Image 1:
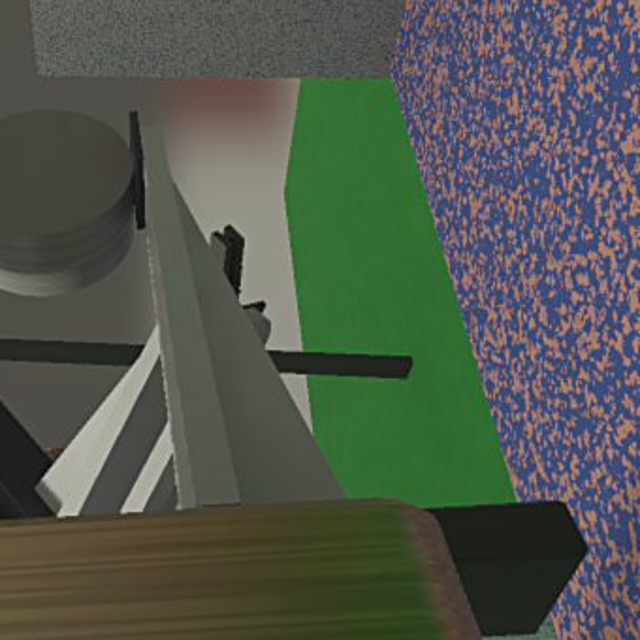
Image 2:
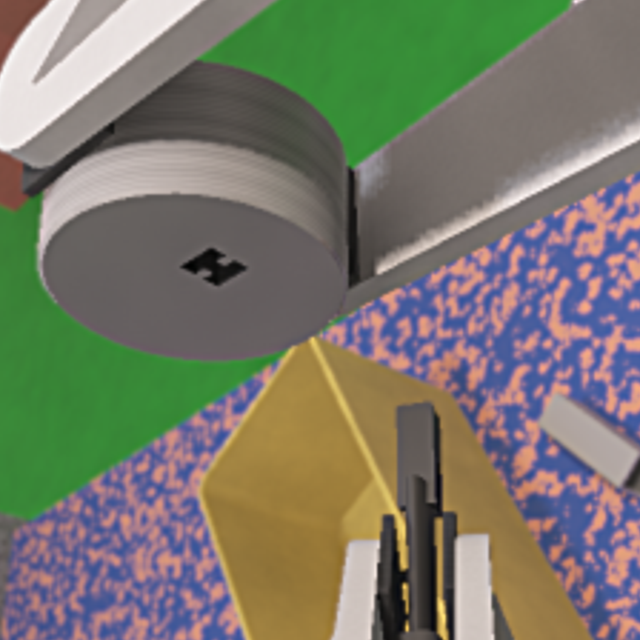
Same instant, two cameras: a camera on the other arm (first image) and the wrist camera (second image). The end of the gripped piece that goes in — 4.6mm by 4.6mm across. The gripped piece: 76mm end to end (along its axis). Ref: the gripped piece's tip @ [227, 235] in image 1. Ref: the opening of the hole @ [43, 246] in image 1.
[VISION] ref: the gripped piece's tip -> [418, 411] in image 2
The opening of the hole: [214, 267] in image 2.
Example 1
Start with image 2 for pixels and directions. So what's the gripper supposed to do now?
Roll the gripped piece 28° counterclockwise, as seen from its tail end. Shift the gripped piece 23 mm left and 26 mm towards the camera. Then push it straight in.
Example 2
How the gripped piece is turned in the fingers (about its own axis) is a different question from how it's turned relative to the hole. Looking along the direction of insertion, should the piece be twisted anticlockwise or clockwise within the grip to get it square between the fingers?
clockwise
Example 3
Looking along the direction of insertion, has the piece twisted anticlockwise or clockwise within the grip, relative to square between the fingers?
anticlockwise
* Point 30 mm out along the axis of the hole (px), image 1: [56, 343]
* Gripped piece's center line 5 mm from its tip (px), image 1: [226, 253]
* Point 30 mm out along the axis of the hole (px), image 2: [204, 529]
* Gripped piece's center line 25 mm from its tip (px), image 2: [422, 597]
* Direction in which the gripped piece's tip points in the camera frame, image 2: [-0.04, -0.92, 0.39]
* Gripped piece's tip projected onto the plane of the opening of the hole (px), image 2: [417, 391]
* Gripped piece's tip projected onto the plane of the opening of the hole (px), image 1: [228, 224]
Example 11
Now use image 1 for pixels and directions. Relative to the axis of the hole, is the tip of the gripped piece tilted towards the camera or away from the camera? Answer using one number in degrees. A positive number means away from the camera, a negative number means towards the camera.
1
